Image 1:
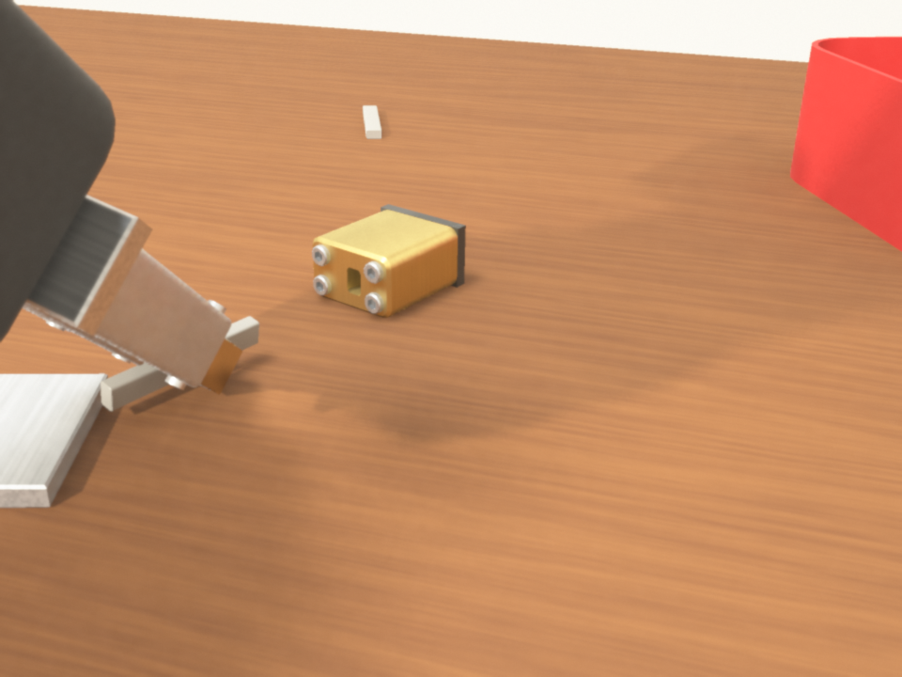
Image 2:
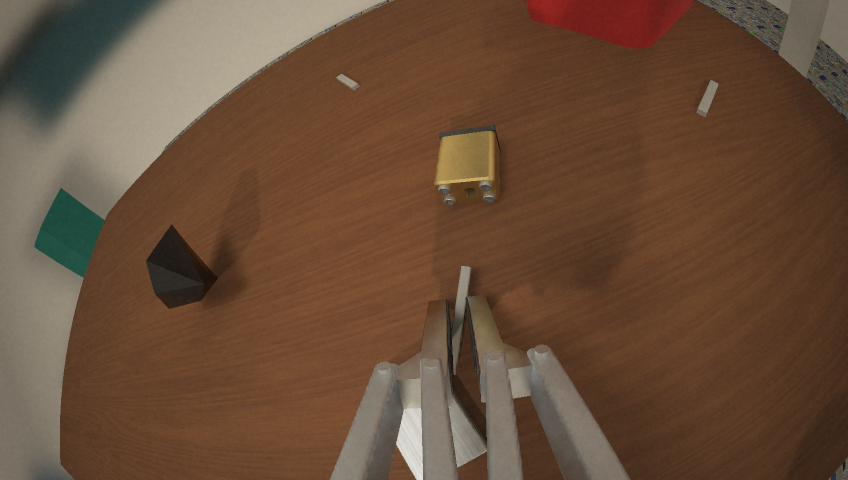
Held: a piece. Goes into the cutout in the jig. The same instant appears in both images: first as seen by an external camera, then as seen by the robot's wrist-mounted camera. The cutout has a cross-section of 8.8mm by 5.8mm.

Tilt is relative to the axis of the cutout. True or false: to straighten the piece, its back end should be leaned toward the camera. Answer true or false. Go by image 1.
true
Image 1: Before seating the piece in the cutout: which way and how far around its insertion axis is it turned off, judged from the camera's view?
clockwise 12°
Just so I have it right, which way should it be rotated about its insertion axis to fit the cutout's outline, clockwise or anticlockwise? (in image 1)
Anticlockwise
